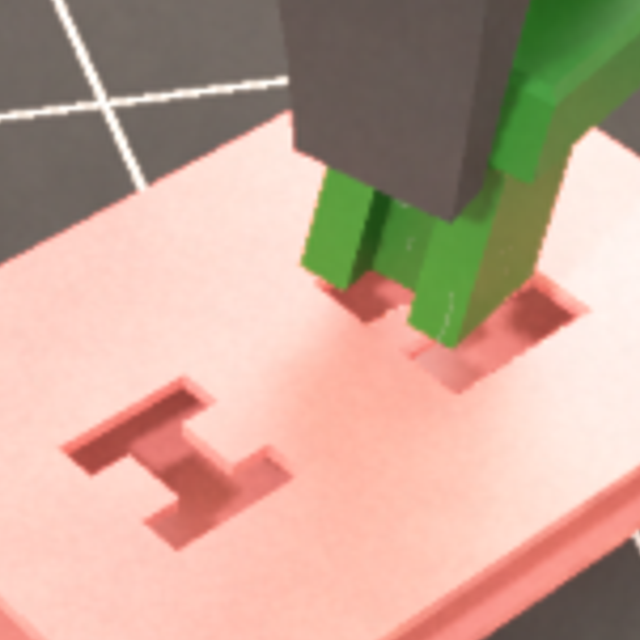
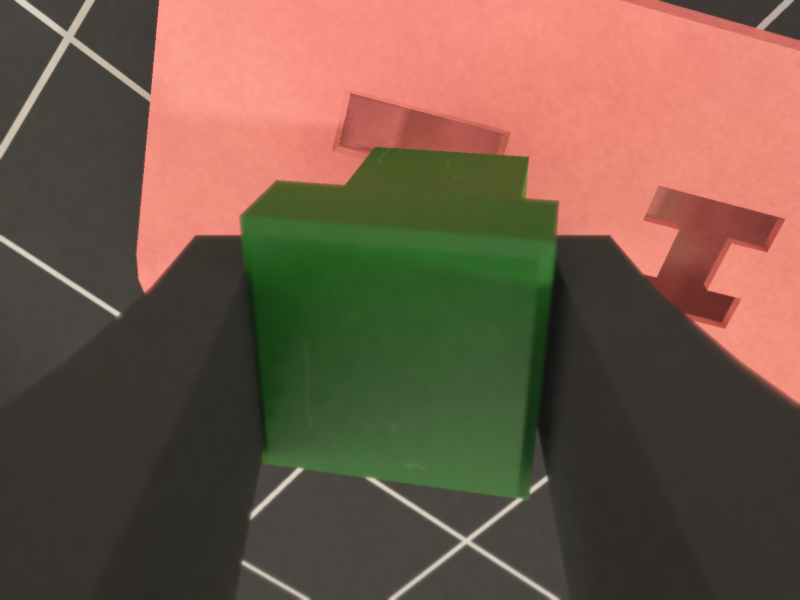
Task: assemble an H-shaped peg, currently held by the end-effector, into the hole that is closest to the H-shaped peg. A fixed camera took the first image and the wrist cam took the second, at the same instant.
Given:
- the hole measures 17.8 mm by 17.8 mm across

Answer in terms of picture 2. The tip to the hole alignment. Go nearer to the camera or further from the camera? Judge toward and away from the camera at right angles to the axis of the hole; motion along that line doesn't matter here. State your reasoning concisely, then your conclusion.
Picture 2: tip at (449, 221), hole at (407, 187)
Picture 1: tip at (415, 276), hole at (452, 296)
Let g be the gap along the axis, d the offset away from picture 2's camera, and s the offset to the right in picture 2
s ≈ 4.9 mm
In picture 2 it looks 3.2 mm out along the axis: 0.38 g + 0.92 d - 0.06 s = 3.2
In picture 1 it looks 1.2 mm out along the axis: 0.75 g + 0.27 d - 0.6 s = 1.2
Solving: g = 4.9 mm, d = 1.8 mm
So: Nearer
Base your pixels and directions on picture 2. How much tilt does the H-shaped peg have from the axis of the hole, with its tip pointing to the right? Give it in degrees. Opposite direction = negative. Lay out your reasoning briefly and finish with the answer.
Tip at (449, 221)
30 mm back along its center line: (394, 359)
If it were straight, that would be at (450, 378)
The difference has a component of 56.7 px to the left
At about 12.58 px/mm, that's 56.7 / 12.58 = 4.5 mm
Its back end leans asin(4.5 / 30) = 9° that way, so its tip points to the right
So: 9
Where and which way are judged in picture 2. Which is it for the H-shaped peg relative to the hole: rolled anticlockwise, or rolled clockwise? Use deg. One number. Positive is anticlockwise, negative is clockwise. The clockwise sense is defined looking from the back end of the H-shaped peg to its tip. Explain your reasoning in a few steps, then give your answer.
Across its tip, its midline runs from (383, 216) to (516, 227)
Matched to the hole, that would run from (385, 201) to (513, 242)
So it's rolled about 14° anticlockwise
So: 14
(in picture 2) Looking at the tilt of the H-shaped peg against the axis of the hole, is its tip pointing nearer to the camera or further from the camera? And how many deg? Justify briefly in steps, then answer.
Tip at (449, 221)
30 mm back along its center line: (394, 359)
If it were straight, that would be at (450, 378)
The difference has a component of 12.4 px nearer to the camera
At about 10.33 px/mm, that's 12.4 / 10.33 = 1.2 mm
Its back end leans asin(1.2 / 30) = 2° that way, so its tip points further from the camera
So: 2° further
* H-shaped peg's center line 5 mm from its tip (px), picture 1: (428, 233)
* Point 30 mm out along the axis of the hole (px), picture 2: (392, 322)
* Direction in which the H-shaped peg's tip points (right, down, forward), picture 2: [0.20, -0.46, 0.87]
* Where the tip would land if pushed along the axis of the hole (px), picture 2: (449, 204)
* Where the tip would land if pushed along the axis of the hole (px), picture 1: (409, 315)
